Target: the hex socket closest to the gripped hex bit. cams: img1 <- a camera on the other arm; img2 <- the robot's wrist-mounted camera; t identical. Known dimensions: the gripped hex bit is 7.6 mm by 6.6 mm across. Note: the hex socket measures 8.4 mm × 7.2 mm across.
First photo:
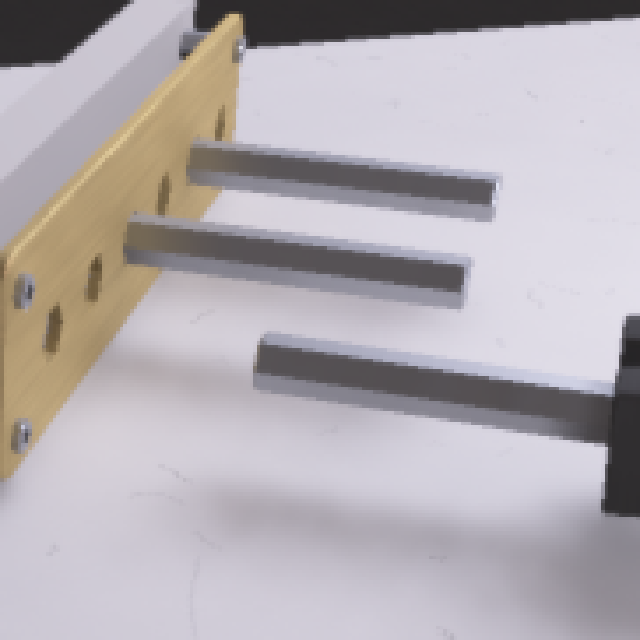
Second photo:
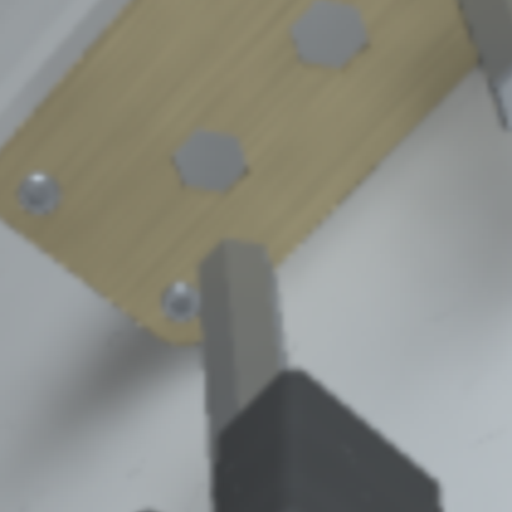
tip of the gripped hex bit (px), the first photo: (258,360)
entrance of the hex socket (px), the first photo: (52,334)
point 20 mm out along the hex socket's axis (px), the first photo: (203,357)
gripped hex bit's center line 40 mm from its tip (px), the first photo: (585,410)
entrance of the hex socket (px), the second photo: (210,164)
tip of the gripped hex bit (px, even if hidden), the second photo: (237,270)
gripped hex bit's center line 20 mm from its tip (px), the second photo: (247,379)
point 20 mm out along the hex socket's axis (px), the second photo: (216,252)
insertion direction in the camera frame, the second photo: [-0.11, -0.61, 0.78]
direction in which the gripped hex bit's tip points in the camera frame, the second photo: [-0.12, -0.61, 0.78]
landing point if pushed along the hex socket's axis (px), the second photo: (227,151)
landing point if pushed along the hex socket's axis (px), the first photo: (58,329)

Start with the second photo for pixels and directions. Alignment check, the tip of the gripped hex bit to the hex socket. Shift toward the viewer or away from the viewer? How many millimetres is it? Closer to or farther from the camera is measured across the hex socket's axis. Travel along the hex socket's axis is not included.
away, 1 mm

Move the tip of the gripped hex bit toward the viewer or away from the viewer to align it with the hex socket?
away

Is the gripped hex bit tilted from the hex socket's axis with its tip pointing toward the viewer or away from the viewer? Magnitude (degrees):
0 degrees

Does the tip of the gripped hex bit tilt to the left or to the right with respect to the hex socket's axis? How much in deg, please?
0 degrees

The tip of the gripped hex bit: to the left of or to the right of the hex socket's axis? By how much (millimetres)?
right, 2 mm

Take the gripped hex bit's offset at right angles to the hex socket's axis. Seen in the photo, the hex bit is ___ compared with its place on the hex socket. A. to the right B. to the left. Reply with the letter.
A

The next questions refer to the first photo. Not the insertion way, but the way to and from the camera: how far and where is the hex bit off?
2 mm too far from the camera
